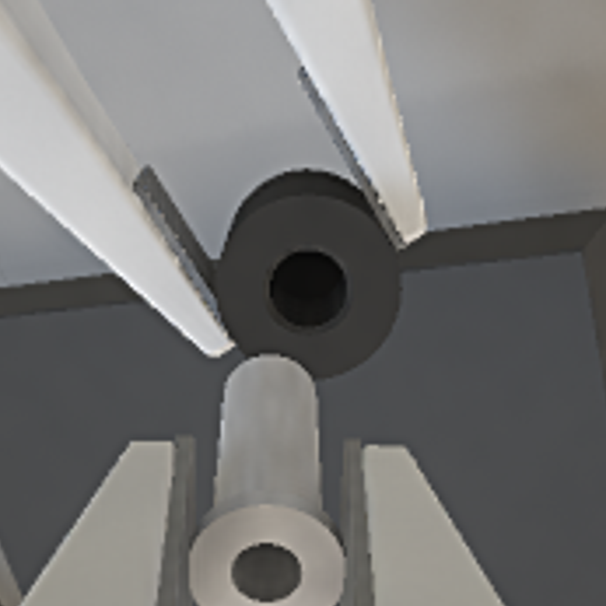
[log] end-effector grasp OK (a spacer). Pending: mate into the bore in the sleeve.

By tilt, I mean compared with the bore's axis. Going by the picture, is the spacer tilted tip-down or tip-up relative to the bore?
tip-up

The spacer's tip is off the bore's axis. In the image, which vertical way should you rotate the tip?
Down

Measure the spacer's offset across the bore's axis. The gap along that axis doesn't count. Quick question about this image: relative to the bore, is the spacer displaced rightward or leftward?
It's displaced leftward.

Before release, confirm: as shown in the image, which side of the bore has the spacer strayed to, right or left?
Left

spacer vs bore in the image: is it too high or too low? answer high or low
low

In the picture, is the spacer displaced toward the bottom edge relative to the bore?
Yes

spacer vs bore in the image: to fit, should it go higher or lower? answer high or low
high
